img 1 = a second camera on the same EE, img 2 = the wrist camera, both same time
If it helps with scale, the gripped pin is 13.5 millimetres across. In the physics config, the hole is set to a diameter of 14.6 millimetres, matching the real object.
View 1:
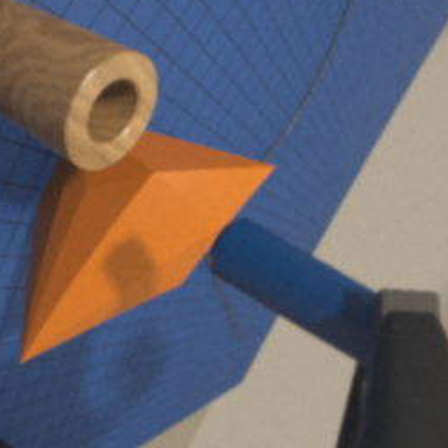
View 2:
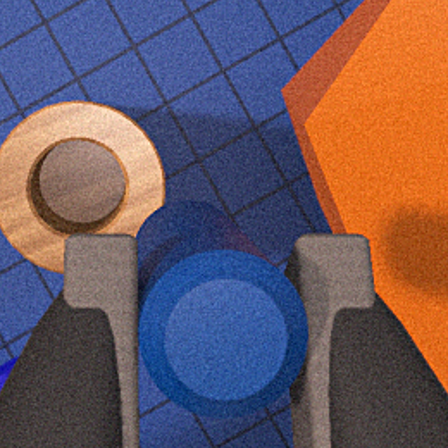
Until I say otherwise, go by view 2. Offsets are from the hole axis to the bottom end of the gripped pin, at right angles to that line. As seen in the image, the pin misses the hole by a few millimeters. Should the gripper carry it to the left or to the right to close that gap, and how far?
To the left, 14.7 mm
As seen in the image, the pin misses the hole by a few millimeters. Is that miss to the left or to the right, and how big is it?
To the right, 14.7 mm
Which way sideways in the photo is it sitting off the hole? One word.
right
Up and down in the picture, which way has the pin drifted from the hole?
Down
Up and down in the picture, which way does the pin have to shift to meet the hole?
Up
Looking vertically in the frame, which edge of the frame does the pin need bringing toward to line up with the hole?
The top edge
